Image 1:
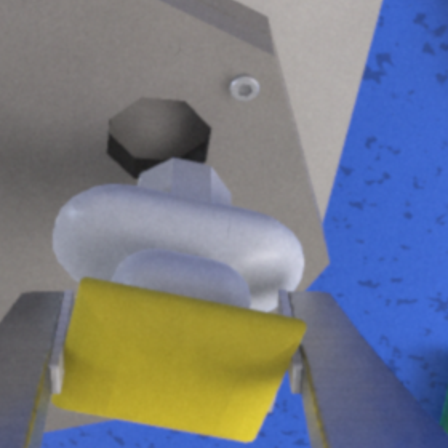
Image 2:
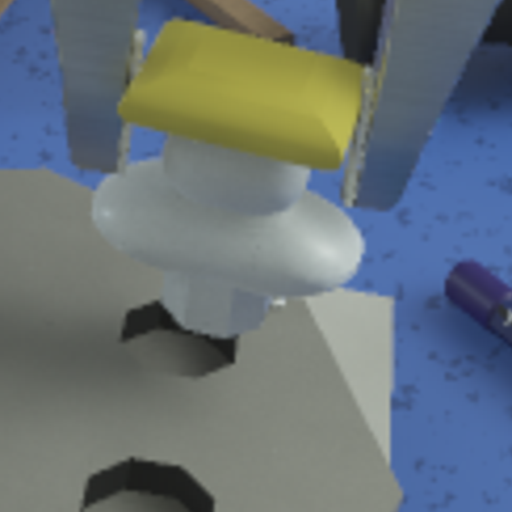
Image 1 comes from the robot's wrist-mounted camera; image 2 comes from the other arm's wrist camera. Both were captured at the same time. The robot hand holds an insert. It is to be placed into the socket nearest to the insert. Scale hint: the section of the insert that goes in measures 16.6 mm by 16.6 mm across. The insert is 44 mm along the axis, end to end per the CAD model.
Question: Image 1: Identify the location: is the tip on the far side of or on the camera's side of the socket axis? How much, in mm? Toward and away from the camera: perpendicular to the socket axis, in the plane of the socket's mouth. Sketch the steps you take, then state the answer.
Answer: Image 1: tip at x=181, y=195, socket at x=158, y=141
Image 2: tip at x=216, y=304, socket at x=180, y=337
Let g be the gap along the axis, d the offset away from image 1's camera, and s the offset to the right in image 1
s ≈ 4.3 mm
In image 1 it looks 9.7 mm out along the axis: 0.59 g + 0.81 d - 0.02 s = 9.7
In image 2 it looks 6.2 mm out along the axis: 0.77 g - 0.63 d + 0.06 s = 6.2
Solving: g = 11.0 mm, d = 4.0 mm
Answer: far side, 4.0 mm
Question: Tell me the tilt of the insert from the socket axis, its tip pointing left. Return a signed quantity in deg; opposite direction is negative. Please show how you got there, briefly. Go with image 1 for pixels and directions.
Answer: Tip at x=181, y=195
30 mm back along its center line: x=175, y=317
If it were straight, that would be at x=182, y=319
The difference has a component of 6.8 px left
At about 6.48 px/mm, that's 6.8 / 6.48 = 1.0 mm
Its rear end leans asin(1.0 / 30) = 2° that way, so its tip points right
Answer: -2
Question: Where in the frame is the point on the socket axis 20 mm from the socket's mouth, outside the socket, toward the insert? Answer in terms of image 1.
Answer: x=156, y=210
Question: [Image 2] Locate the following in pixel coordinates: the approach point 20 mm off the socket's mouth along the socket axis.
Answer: x=198, y=240
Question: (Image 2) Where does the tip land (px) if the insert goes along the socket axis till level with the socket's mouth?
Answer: x=205, y=356
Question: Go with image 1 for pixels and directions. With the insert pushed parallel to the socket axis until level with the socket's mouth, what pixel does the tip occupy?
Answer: x=181, y=158
